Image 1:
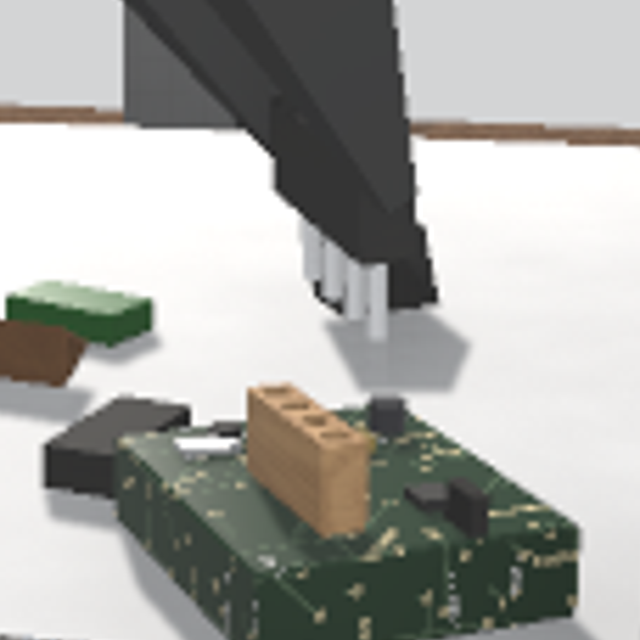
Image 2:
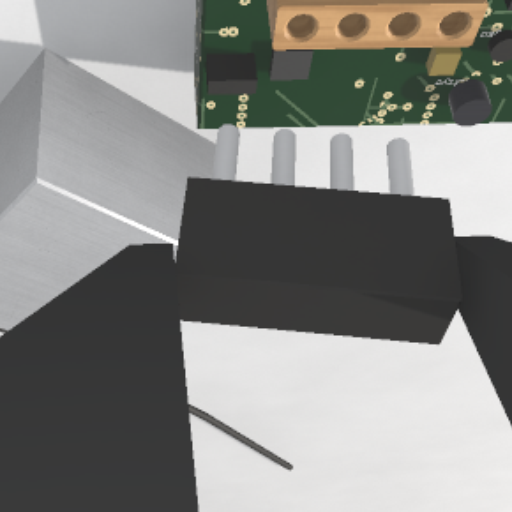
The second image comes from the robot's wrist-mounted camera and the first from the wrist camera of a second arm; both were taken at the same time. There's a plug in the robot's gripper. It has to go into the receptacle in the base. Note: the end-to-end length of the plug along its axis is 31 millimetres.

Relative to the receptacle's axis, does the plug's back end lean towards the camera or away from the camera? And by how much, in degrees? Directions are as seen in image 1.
11° towards
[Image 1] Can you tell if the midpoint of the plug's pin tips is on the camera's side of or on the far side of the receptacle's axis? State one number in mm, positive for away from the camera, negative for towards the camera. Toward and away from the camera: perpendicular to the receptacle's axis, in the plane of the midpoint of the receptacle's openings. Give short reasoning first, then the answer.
Image 1: leading end at (344, 305), receptacle at (305, 413)
Image 2: leading end at (312, 139), receptacle at (378, 27)
Let g be the gap along the axis, d the offset away from image 1's camera, and s the offset to the right in image 1
s ≈ 6.0 mm
In image 1 it looks 17.3 mm out along the axis: 0.94 g + 0.33 d = 17.3
In image 2 it looks -11.9 mm across the axis (right is positive): 0.67 d - 0.75 s = -11.9
Solving: g = 22.3 mm, d = -11.0 mm
Answer: -11.0
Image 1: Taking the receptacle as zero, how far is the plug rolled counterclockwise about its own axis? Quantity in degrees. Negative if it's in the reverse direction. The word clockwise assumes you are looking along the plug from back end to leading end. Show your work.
Across its leading end, its midline runs from (335, 307) to (353, 303)
Matched to the receptacle, that would run from (335, 307) to (353, 303)
So it's rolled about 0°
Answer: 0
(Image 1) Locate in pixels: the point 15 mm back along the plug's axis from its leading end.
(341, 219)
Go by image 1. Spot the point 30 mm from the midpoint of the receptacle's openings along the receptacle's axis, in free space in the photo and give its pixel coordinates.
(308, 240)
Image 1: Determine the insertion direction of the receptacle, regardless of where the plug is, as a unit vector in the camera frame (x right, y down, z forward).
[0.00, 0.97, 0.24]
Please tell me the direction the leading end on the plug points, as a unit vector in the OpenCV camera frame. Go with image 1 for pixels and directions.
[0.07, 0.91, 0.41]
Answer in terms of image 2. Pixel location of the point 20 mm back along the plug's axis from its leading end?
(311, 243)
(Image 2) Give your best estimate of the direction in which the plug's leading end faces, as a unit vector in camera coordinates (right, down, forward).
[0.11, -0.81, 0.58]
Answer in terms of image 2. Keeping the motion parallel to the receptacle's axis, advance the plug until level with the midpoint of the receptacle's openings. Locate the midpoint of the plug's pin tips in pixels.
(296, 31)
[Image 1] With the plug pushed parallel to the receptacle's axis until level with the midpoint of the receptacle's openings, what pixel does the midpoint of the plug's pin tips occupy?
(341, 436)
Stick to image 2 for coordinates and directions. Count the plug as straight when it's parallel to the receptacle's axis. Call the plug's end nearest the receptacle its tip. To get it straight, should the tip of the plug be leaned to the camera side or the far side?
Lean it 10° to the camera side.
